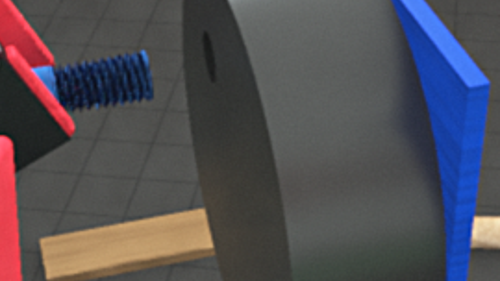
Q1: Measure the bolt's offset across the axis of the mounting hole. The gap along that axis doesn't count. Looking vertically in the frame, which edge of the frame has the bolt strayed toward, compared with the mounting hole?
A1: The bottom edge

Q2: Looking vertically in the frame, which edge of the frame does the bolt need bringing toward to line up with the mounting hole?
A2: The top edge

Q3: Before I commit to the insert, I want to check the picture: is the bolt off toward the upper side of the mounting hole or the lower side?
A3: It's off toward the lower side in the picture.
